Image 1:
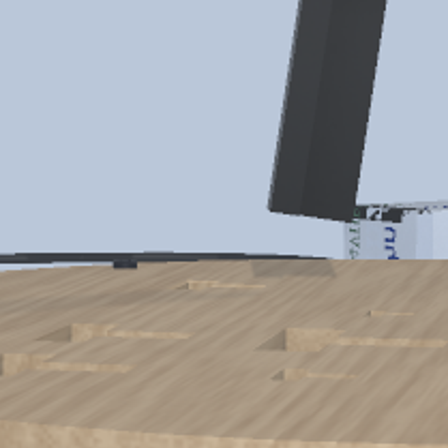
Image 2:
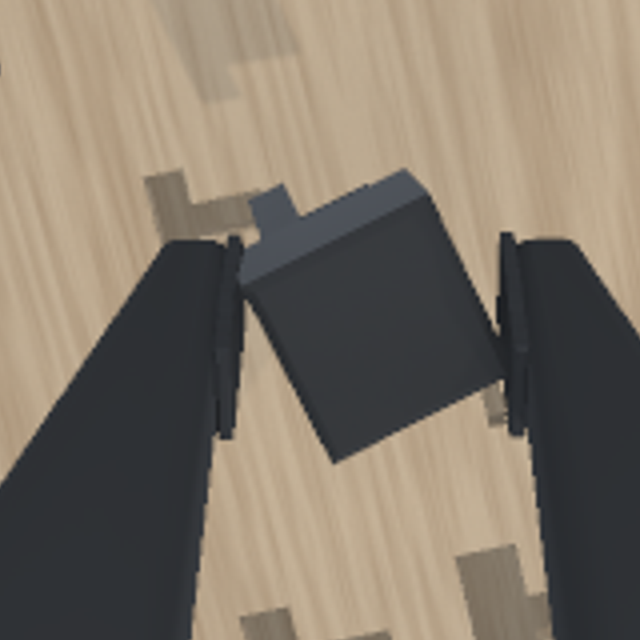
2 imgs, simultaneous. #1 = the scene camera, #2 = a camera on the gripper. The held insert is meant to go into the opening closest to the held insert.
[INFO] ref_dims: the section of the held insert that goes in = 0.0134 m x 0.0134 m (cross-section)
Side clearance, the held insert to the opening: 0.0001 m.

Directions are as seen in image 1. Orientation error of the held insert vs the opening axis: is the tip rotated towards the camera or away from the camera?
towards
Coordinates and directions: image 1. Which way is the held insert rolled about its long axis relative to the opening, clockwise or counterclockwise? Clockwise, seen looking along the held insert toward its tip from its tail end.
counterclockwise
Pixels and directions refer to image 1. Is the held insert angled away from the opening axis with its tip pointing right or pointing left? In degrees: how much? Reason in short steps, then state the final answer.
Tip at (309, 216)
30 mm back along its center line: (338, 29)
If it were straight, that would be at (310, 27)
The difference has a component of 28.0 px right
At about 6.33 px/mm, that's 28.0 / 6.33 = 4.4 mm
Its tail end leans asin(4.4 / 30) = 8° that way, so its tip points left
So: 8° left
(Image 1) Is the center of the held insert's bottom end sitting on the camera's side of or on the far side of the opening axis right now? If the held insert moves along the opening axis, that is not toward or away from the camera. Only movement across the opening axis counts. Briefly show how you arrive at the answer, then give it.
Image 1: tip at (309, 216), opening at (220, 285)
Image 2: tip at (323, 224), opening at (209, 218)
Let g be the gap along the axis, d the offset away from image 1's camera, and s the offset to the right in image 1
s ≈ 14.3 mm
In image 1 it looks 11.0 mm out along the axis: 0.99 g + 0.1 d = 11.0
In image 2 it looks -3.4 mm out along the axis: 0.28 g - 0.72 d - 0.64 s = -3.4
Solving: g = 11.5 mm, d = -3.5 mm
So: camera's side
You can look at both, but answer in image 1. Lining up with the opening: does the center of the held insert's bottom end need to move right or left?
left
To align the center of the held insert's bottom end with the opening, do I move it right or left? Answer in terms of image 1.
left
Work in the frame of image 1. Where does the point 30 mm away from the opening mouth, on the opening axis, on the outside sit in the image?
(220, 99)
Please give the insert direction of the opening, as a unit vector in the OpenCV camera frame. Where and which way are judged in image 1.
[0.00, 1.00, 0.07]
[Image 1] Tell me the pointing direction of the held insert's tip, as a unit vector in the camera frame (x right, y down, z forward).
[-0.15, 0.99, 0.03]
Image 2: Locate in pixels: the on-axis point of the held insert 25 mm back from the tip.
(345, 265)
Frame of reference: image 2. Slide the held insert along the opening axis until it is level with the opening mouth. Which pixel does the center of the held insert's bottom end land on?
(326, 199)
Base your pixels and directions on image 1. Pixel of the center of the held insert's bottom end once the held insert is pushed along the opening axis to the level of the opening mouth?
(309, 288)
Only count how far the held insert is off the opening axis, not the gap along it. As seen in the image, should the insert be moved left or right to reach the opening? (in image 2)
Left
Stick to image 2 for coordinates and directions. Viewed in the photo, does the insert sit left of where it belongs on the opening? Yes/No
No
